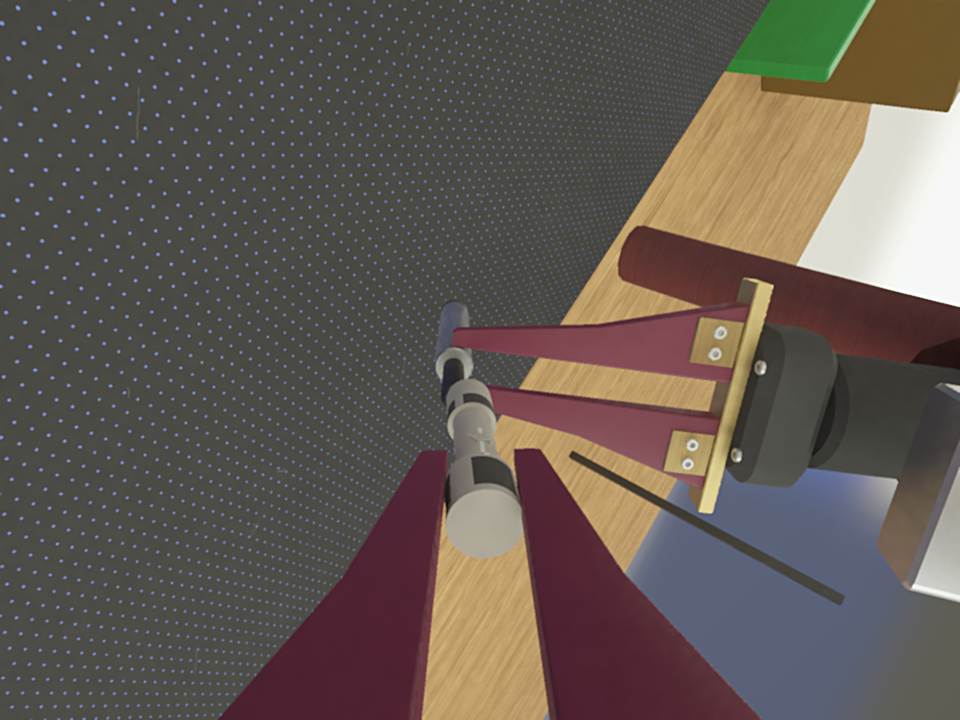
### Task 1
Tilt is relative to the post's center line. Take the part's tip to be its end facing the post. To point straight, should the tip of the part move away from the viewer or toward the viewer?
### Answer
away
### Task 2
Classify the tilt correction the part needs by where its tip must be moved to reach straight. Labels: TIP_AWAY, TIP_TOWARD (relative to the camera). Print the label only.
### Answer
TIP_AWAY
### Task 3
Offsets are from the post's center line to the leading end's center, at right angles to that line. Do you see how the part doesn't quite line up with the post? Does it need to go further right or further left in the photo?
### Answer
It needs to go further left.
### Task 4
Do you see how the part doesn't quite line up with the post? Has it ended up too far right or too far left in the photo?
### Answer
It's ended up too far right.
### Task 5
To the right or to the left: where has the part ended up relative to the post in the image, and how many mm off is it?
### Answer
To the right, 4.9 mm
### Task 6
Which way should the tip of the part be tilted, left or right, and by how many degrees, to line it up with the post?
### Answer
Right, 2 degrees
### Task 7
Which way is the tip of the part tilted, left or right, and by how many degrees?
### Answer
Left, 2 degrees
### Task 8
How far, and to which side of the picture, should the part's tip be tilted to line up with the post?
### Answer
2° to the right
